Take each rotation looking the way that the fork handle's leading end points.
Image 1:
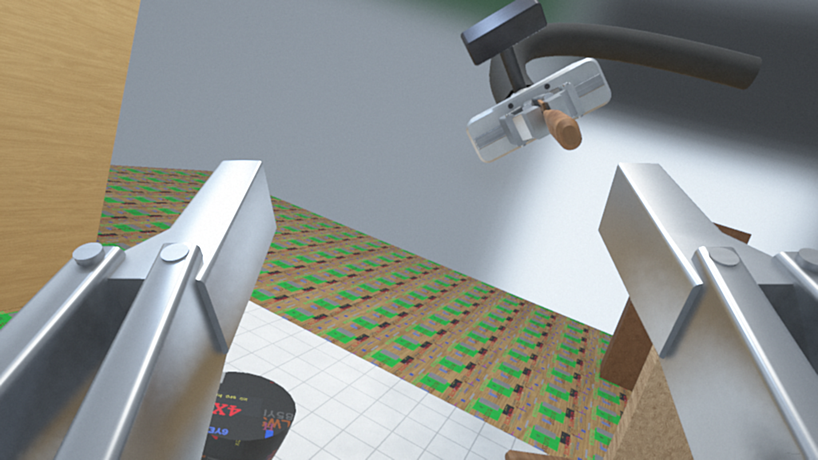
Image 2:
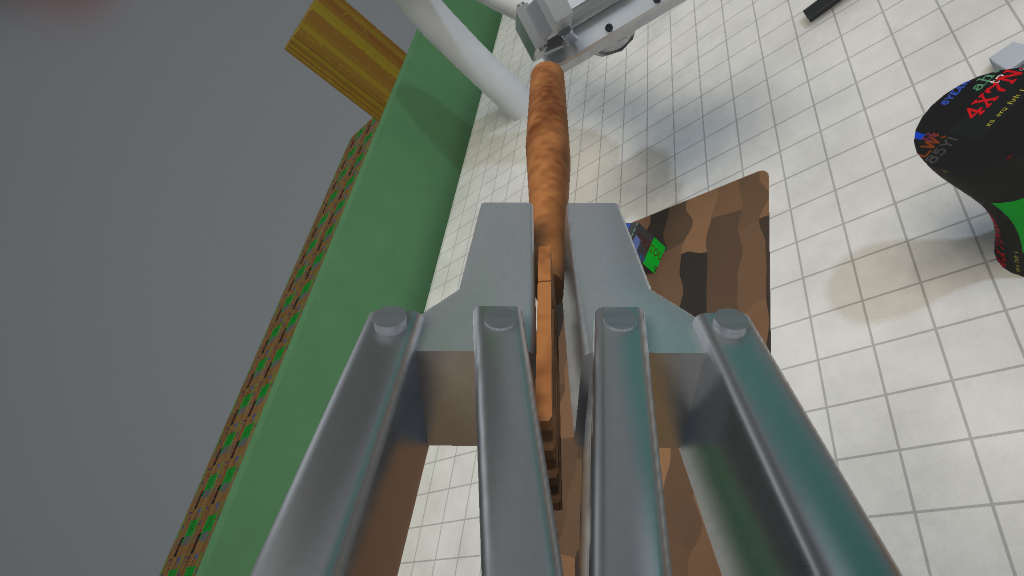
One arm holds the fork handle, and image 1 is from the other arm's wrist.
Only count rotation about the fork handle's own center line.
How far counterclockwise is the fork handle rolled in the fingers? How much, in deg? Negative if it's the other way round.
6
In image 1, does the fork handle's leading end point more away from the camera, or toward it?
toward
